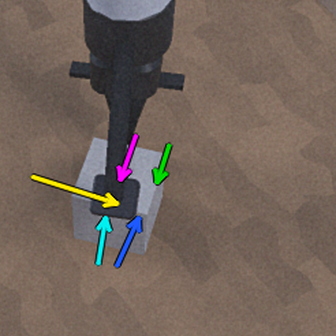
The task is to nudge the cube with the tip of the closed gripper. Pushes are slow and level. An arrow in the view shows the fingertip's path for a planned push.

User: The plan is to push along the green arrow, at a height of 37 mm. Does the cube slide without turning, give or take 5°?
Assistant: No.
